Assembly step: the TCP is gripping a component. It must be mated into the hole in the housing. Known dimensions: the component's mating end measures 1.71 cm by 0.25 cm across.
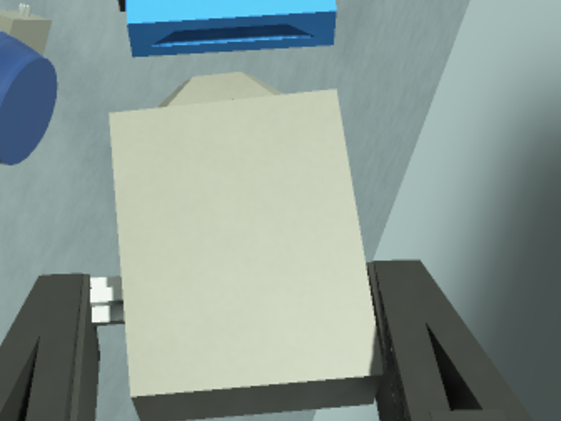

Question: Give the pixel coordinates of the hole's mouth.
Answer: (231, 34)

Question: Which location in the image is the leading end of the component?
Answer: (217, 76)

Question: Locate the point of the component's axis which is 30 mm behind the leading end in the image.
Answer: (249, 341)

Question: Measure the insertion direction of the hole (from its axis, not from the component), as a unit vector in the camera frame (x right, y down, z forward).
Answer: [0.00, -0.86, 0.51]

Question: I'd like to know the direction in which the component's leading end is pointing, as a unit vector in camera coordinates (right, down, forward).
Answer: [-0.06, -0.89, 0.46]

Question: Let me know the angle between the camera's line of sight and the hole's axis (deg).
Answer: 58°

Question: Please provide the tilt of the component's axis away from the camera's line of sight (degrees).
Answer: 64°

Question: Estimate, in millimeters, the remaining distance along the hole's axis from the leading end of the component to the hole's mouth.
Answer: 3 mm

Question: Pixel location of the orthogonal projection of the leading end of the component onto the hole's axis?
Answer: (232, 54)

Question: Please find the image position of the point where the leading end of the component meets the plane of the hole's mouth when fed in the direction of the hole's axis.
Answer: (216, 56)

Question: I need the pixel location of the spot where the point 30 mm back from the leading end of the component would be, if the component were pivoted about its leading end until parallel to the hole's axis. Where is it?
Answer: (231, 336)

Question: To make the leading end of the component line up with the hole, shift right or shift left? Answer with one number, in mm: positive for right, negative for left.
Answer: +2

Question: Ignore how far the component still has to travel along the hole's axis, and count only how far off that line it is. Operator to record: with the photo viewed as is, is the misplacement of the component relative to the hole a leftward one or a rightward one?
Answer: Leftward

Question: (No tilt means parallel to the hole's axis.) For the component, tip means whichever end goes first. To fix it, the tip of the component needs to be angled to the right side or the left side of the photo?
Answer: It needs to be angled to the right side.

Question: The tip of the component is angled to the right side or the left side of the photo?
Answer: It is angled to the left side.

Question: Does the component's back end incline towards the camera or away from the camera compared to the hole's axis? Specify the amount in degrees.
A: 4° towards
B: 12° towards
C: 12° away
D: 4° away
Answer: D

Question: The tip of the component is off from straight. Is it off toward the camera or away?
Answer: toward

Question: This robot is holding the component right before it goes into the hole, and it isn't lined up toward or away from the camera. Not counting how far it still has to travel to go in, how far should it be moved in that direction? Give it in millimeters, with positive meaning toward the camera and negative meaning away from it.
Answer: +4 mm
